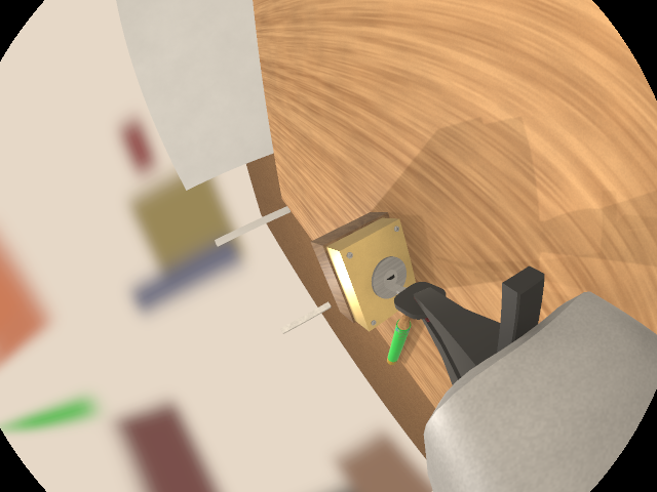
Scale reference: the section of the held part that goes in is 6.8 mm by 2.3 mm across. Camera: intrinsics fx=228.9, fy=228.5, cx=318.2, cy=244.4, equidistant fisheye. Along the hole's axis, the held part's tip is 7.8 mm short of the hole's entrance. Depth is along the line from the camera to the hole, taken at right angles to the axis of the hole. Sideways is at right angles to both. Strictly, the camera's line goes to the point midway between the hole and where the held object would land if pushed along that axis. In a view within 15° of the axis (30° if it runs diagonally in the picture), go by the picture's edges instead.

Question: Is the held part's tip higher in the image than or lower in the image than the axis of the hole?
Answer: Lower
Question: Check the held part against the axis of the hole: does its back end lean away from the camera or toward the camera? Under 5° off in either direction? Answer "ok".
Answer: ok
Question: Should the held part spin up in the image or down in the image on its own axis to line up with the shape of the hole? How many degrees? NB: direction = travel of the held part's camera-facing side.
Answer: Hard to tell from this view: probably between 4° up and 31° down. A closer look or another angle would help.
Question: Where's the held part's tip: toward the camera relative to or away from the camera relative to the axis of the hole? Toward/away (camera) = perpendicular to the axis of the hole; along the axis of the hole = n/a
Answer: Toward
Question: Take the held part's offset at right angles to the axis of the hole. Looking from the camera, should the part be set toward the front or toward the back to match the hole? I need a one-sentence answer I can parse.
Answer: It should be set toward the back.
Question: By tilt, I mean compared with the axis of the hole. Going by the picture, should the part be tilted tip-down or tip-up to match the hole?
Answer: tip-down
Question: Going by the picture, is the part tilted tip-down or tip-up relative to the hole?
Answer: tip-up
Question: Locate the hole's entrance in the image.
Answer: (390, 278)
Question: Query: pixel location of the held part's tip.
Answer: (385, 281)
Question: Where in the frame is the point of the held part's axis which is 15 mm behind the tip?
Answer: (400, 289)
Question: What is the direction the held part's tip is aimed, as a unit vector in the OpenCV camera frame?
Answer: [-0.38, -0.18, 0.91]
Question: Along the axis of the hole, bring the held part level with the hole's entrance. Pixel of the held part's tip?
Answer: (378, 278)
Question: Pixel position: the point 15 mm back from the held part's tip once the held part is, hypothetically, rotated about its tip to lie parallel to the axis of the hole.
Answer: (400, 287)
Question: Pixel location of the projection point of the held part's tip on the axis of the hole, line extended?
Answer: (397, 281)
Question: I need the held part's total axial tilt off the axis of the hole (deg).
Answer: 3°
